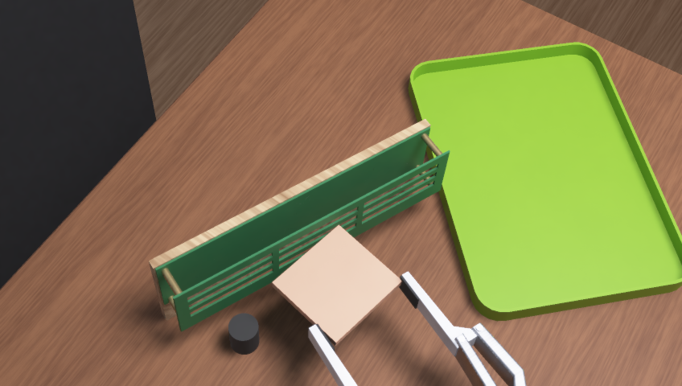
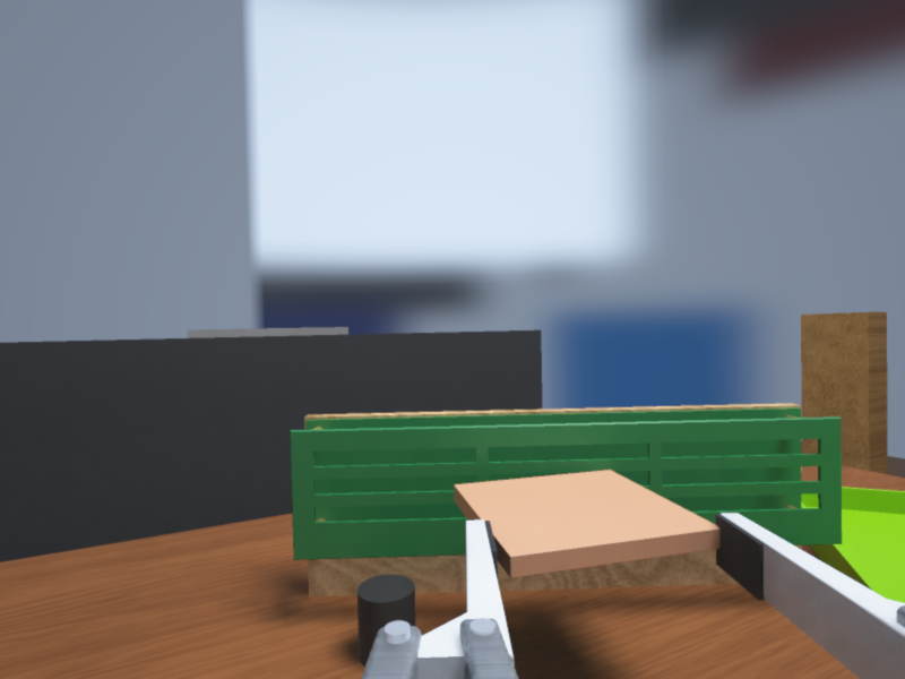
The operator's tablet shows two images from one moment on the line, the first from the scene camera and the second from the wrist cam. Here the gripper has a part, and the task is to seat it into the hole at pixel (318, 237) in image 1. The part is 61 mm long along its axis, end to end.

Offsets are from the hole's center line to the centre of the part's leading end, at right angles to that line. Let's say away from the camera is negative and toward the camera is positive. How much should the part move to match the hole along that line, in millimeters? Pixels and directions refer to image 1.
-5.5 mm
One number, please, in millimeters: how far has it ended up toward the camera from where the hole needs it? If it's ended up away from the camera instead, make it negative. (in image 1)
+5.5 mm
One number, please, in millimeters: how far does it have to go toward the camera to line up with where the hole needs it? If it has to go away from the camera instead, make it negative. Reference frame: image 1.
-5.5 mm
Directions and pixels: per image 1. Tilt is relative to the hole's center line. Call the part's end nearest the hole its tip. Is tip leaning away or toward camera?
toward
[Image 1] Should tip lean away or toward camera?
away
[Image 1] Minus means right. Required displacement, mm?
-14.3 mm
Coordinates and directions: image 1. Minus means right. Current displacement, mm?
14.3 mm
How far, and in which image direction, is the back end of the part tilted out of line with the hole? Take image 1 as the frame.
12° to the right
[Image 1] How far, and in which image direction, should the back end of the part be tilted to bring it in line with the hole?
12° to the left
